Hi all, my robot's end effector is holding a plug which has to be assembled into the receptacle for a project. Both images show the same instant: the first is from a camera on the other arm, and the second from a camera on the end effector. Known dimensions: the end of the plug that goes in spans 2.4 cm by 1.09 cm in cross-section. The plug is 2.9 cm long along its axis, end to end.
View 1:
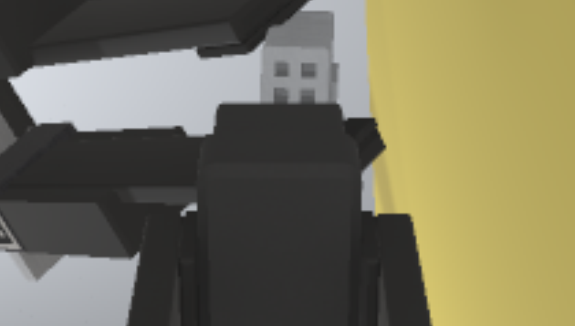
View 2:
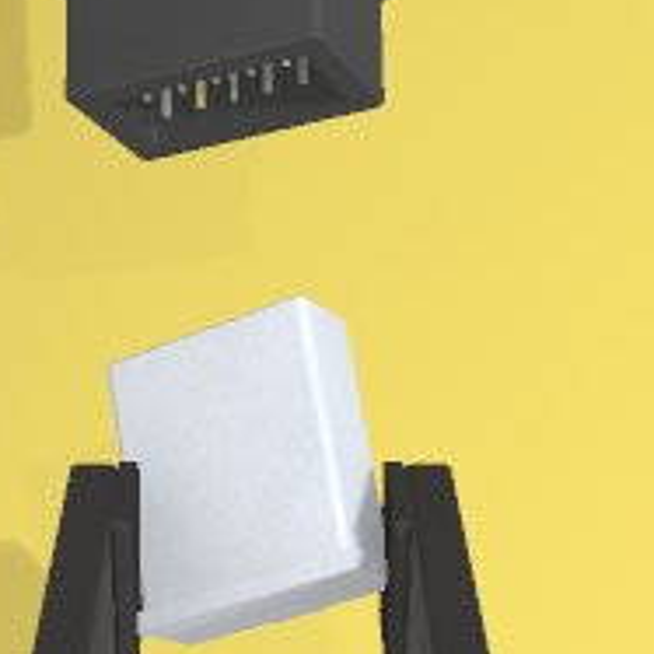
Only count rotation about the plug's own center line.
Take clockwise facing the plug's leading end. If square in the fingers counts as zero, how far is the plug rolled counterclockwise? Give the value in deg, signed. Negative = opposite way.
-28

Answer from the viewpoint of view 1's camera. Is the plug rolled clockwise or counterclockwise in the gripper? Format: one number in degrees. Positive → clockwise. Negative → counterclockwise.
28
